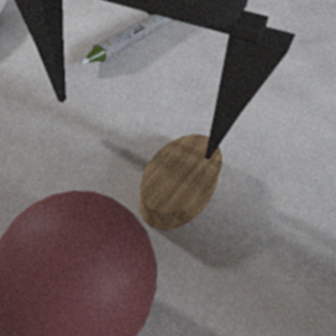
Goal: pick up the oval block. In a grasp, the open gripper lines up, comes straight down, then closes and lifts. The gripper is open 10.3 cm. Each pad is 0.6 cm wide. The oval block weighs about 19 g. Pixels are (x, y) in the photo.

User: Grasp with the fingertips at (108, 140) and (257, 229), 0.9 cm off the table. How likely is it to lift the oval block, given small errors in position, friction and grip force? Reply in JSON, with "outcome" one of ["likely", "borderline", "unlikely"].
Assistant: {"outcome": "likely"}
